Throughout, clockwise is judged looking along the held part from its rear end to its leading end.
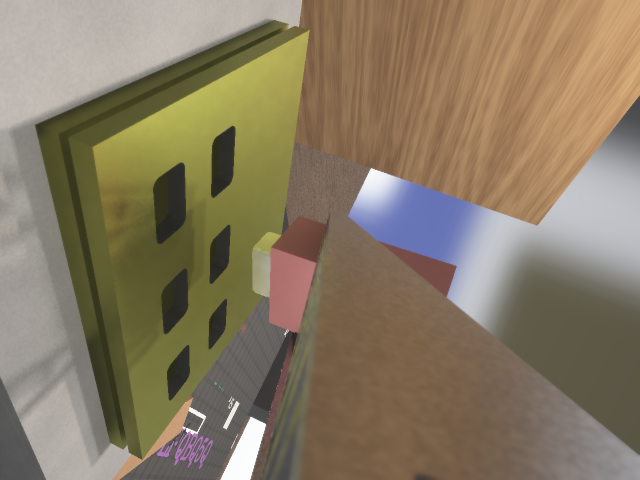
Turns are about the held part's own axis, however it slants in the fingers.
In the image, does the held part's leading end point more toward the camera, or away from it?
away
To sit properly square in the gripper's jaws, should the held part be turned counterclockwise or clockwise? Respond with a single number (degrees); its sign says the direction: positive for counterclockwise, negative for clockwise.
-16
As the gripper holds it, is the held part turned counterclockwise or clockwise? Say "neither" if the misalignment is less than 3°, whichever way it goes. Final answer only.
counterclockwise
